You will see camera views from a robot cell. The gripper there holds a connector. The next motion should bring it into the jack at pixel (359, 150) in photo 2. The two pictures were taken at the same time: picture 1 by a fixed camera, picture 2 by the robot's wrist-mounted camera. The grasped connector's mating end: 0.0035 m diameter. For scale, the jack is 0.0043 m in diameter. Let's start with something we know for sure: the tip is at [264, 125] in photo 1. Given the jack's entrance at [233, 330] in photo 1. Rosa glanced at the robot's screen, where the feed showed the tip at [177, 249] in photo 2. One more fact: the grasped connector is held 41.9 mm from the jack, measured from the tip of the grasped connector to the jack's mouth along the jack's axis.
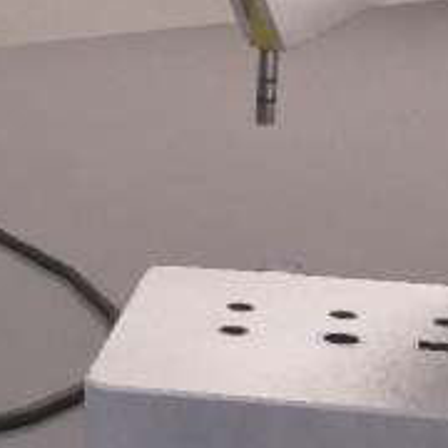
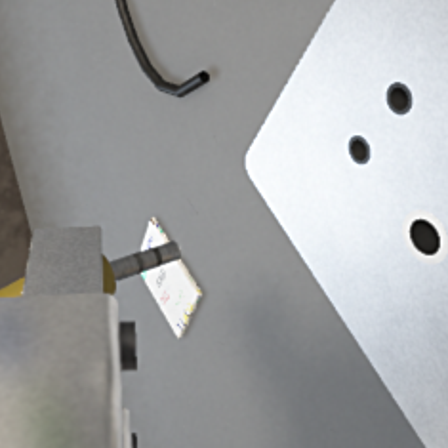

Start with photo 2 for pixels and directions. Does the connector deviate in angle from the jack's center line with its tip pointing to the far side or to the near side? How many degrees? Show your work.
Tip at [177, 249]
10 mm back along its center line: [127, 266]
If it were straight, that would be at [127, 266]
The difference has a component of 0.0 px to the near side
At about 2.28 px/mm, that's 0.0 / 2.28 = 0.0 mm
Its back end leans asin(0.0 / 10) = 0° that way
So: 0°
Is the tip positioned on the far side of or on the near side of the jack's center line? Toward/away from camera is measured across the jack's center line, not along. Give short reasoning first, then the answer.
Photo 2: tip at [177, 249], jack at [359, 150]
Photo 1: tip at [264, 125], jack at [233, 330]
Let g be the gap along the axis, d the offset away from photo 2's camera, and s the offset downward in photo 2
s ≈ 7.0 mm
In photo 2 it looks 34.1 mm out along the axis: 0.73 g + 0.68 d - 0.02 s = 34.1
In photo 1 it looks 37.1 mm out along the axis: 0.95 g - 0.28 d - 0.15 s = 37.1
Solving: g = 41.8 mm, d = 5.5 mm
So: far side
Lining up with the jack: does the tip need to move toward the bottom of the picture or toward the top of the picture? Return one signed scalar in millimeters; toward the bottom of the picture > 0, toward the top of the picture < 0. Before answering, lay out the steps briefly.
Tip at [177, 249], jack at [359, 150]
Gap along the axis ≈ 41.9 mm
Pushed straight in, it lands at [353, 189]
Its miss has a component of 35.2 px toward the bottom of the picture
Scale that way ≈ 5.04 px/mm
Offset = 35.2 / 5.04 = 7.0 mm
So: -7.0
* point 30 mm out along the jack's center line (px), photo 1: [241, 179]
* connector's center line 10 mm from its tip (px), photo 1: [267, 69]
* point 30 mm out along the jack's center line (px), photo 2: [236, 188]
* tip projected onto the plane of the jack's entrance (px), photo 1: [251, 345]
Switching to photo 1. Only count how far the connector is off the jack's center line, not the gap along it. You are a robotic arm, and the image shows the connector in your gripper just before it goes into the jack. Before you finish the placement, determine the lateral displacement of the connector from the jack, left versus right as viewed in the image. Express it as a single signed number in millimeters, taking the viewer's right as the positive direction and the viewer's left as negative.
+3.6 mm
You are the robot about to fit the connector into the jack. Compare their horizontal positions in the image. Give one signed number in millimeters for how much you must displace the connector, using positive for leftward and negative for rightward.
+3.6 mm
